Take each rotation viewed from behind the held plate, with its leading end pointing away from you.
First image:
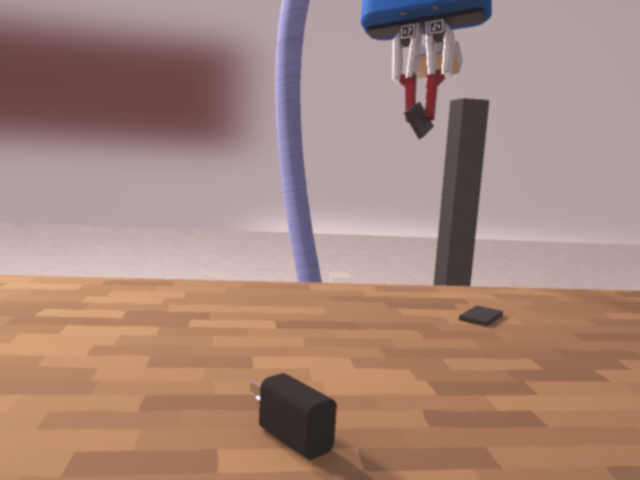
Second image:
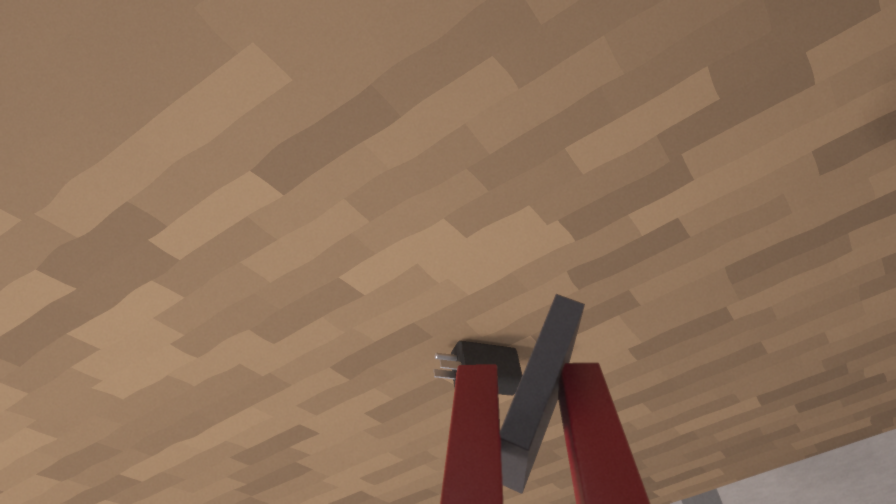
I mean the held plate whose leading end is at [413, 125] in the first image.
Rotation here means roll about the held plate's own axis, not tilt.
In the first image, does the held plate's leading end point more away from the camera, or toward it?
Toward
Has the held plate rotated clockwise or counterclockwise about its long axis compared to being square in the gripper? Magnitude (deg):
Clockwise, 24°
